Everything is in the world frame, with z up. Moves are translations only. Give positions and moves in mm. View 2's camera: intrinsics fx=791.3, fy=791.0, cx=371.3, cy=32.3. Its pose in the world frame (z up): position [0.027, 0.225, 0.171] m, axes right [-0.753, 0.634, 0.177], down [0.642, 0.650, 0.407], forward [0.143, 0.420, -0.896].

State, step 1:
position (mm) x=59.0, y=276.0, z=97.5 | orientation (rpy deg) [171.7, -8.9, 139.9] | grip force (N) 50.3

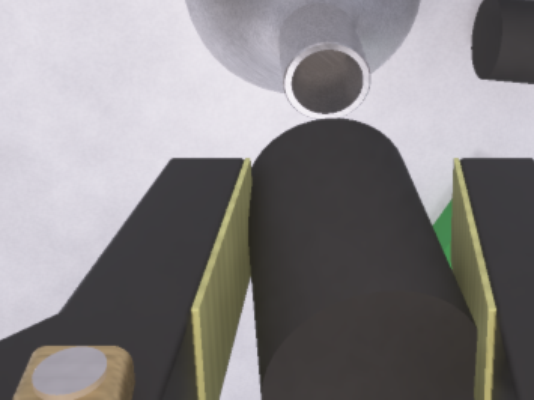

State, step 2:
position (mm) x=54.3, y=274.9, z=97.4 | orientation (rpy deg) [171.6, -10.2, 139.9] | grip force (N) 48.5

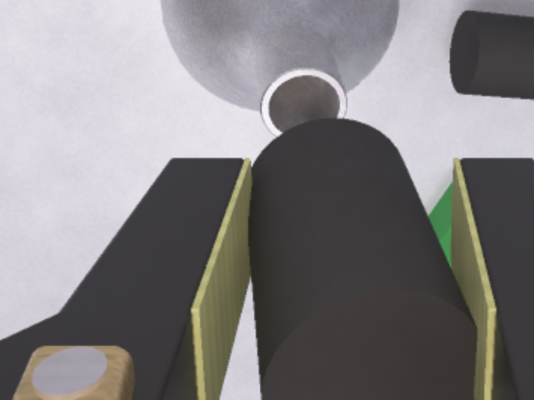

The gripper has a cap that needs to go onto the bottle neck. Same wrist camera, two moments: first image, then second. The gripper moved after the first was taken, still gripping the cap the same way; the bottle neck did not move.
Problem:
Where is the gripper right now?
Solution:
x=54.3, y=274.9, z=97.4

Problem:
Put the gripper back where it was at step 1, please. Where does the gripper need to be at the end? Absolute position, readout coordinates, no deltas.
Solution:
x=59.0, y=276.0, z=97.5
